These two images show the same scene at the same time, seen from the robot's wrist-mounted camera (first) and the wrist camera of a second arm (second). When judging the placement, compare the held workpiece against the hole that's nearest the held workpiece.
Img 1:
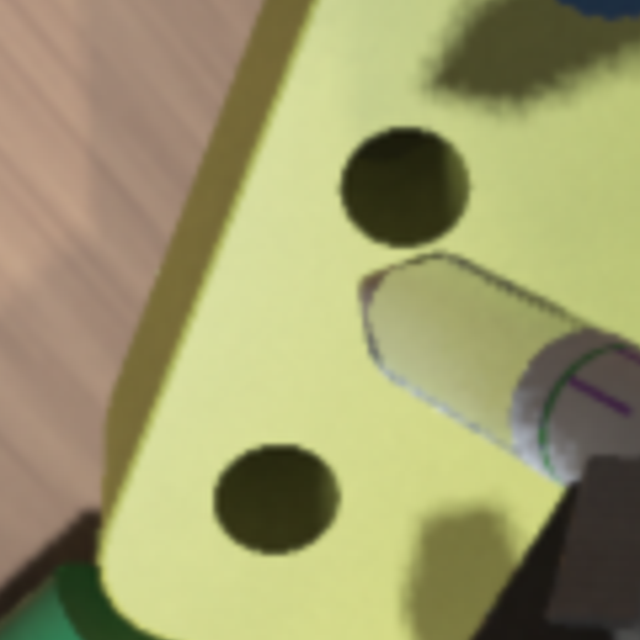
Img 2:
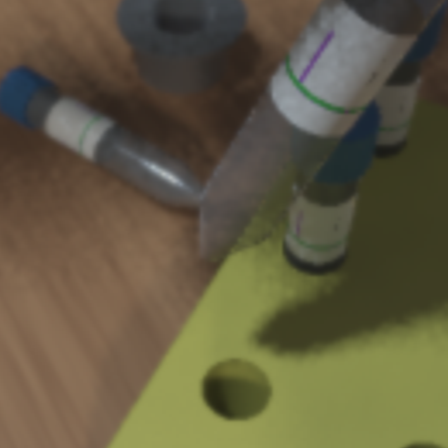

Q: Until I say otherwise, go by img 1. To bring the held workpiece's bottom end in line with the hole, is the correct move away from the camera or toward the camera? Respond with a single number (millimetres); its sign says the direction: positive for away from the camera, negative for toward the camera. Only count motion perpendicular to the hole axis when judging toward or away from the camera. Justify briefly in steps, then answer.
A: Img 1: tip at (372, 288), hole at (405, 188)
Img 2: tip at (208, 254), hole at (236, 389)
Let g be the gap along the axis, d the offset away from img 1's camera, and s the offset to the right in img 1
s ≈ -5.8 mm
In img 1 it looks 8.0 mm out along the axis: 0.32 g + 0.95 d + 0.03 s = 8.0
In img 2 it looks 21.7 mm out along the axis: 0.5 g - 0.84 d + 0.22 s = 21.7
Solving: g = 38.6 mm, d = -4.4 mm
Final answer: 4.4
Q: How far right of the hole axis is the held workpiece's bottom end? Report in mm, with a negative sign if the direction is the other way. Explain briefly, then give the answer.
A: Tip at (372, 288), hole at (405, 188)
Gap along the axis ≈ 38.7 mm
Pushed straight in, it lands at (342, 164)
Its miss has a component of 54.8 px left
Scale that way ≈ 9.46 px/mm
Offset = 54.8 / 9.46 = 5.8 mm
Final answer: -5.8
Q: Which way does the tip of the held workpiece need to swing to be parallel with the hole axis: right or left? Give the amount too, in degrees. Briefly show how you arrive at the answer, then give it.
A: Tip at (372, 288)
30 mm back along its center line: (538, 381)
If it were straight, that would be at (403, 415)
The difference has a component of 139.1 px right
At about 12.46 px/mm, that's 139.1 / 12.46 = 11.2 mm
Its rear end leans asin(11.2 / 30) = 22° that way, so its tip points left
Final answer: 22° right
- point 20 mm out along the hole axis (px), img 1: (425, 248)
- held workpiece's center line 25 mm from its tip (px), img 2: (274, 156)
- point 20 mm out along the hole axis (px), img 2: (241, 333)
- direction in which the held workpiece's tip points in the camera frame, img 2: [-0.37, 0.59, 0.72]
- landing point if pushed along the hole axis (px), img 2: (204, 373)
